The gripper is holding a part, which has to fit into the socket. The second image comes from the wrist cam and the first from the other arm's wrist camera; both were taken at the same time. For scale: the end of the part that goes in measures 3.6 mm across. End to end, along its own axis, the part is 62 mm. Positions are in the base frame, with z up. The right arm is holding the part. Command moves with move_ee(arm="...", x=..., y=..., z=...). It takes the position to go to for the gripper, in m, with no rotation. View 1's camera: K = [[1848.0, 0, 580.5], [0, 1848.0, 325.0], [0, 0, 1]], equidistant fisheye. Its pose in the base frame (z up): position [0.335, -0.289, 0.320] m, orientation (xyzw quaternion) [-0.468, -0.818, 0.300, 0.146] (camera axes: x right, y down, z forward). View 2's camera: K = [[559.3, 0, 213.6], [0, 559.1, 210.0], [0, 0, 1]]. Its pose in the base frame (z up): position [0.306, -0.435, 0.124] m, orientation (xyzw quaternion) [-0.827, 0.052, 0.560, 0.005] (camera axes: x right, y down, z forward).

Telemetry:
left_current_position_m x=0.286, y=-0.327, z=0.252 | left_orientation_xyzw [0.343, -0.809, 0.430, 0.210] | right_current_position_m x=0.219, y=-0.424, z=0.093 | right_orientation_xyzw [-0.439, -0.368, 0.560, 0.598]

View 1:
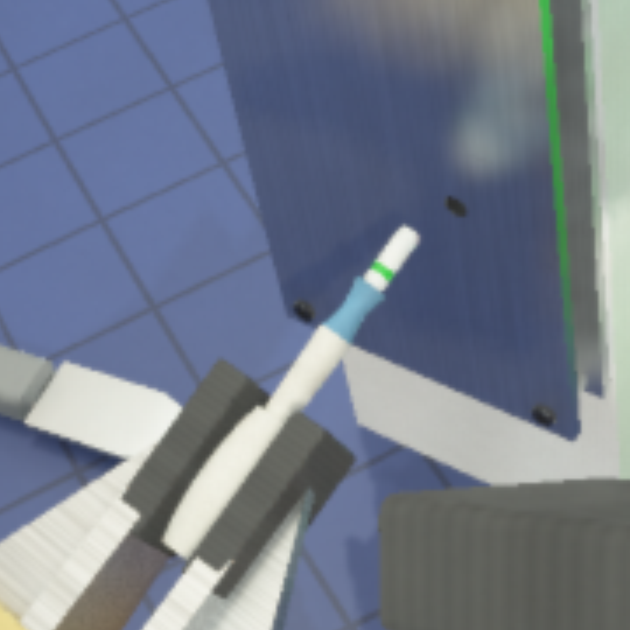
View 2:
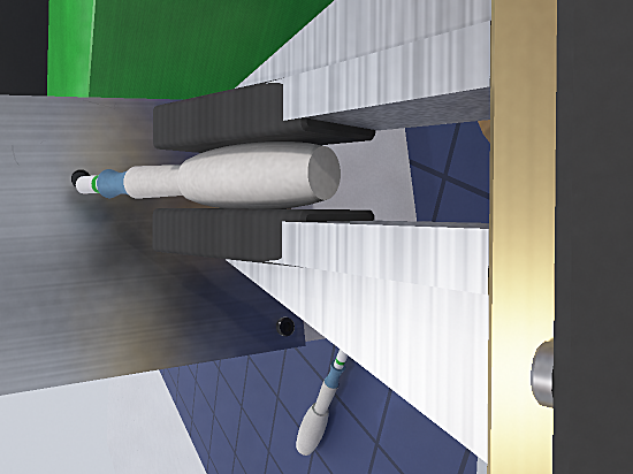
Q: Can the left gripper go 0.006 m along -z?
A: move_ee(arm="left", x=0.286, y=-0.327, z=0.246)
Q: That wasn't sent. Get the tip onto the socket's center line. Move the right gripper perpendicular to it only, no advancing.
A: move_ee(arm="right", x=0.219, y=-0.421, z=0.092)
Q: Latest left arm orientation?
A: [0.343, -0.809, 0.430, 0.210]
